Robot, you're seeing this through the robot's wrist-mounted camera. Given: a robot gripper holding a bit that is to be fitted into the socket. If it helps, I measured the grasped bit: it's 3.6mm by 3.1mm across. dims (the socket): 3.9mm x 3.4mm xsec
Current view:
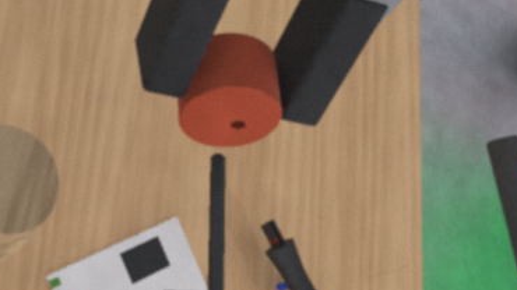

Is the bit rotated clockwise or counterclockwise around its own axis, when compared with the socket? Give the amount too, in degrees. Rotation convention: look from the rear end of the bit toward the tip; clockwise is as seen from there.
Hard to tell from this view: probably between 3° counterclockwise and 41° counterclockwise. A closer look or another angle would help.
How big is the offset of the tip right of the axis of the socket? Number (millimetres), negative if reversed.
-5
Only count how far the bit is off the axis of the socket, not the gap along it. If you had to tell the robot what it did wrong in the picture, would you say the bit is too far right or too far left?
I'd say it's too far left.
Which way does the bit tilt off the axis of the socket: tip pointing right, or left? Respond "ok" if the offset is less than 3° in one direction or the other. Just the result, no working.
Right
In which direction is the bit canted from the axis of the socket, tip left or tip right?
Right
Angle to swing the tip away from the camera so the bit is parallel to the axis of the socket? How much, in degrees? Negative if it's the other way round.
4
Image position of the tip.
[217, 156]
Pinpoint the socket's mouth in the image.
[237, 125]
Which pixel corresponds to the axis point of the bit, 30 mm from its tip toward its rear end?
[216, 277]
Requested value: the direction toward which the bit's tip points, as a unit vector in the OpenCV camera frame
[0.05, -0.89, 0.46]
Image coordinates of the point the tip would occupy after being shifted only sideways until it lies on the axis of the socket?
[240, 153]
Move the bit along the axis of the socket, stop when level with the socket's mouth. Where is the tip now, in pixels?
[215, 128]
